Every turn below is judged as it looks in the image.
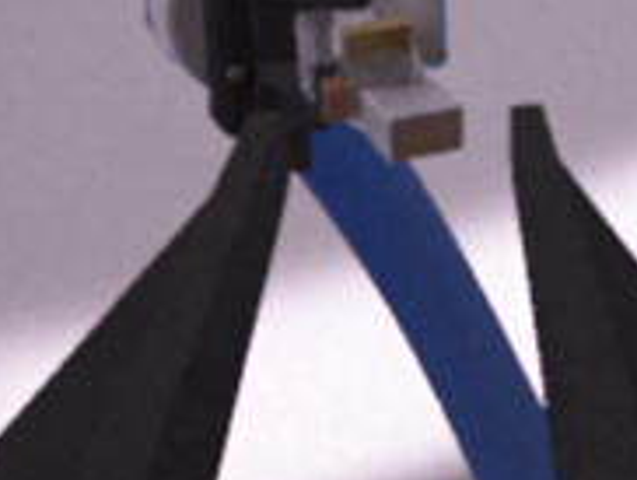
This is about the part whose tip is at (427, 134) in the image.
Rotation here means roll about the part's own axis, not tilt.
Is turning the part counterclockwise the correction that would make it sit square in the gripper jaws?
No
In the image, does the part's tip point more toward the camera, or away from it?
Toward
